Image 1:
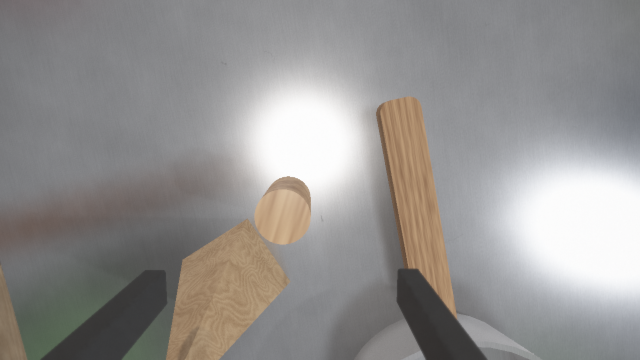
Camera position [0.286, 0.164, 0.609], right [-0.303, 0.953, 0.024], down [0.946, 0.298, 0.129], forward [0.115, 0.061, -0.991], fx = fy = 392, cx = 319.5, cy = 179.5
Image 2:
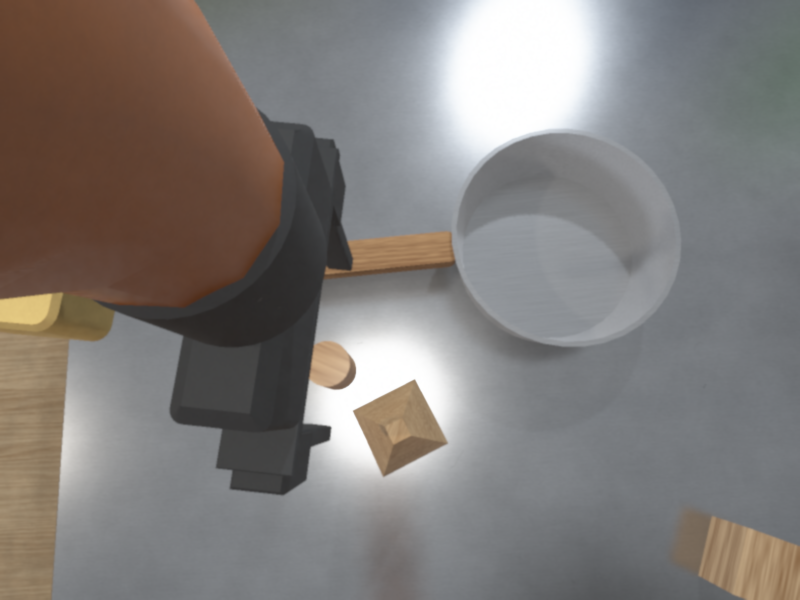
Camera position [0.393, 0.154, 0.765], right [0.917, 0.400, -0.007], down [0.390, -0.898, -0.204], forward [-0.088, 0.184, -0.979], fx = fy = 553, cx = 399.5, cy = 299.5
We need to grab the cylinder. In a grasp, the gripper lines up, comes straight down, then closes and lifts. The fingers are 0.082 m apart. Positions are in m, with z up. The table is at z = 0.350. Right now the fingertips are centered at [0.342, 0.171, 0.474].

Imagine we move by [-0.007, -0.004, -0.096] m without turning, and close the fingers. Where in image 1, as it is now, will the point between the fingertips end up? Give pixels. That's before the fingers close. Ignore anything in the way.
[291, 210]

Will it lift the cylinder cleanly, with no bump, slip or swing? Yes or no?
Yes

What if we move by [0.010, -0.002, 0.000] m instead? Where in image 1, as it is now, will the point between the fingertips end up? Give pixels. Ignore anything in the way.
[269, 310]

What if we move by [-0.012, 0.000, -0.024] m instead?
[295, 235]
